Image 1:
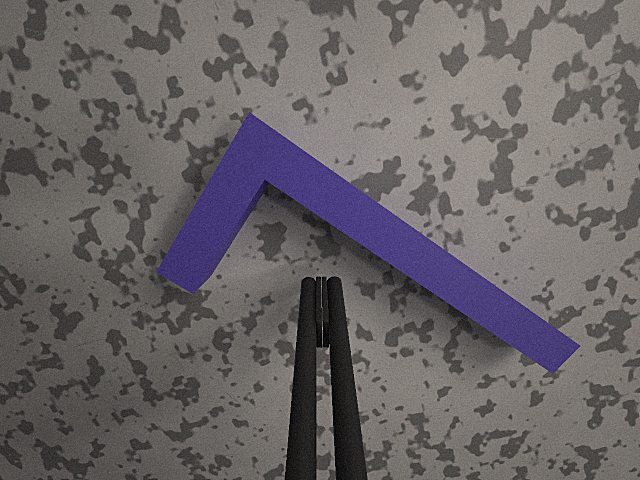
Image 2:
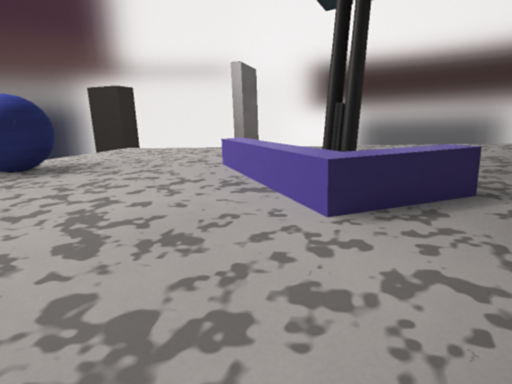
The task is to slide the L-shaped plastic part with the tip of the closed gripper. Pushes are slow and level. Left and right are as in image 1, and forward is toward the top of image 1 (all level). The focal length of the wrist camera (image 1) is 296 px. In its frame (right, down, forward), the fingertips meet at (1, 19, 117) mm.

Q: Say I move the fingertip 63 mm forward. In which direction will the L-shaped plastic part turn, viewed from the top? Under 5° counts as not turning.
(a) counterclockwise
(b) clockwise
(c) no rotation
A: b
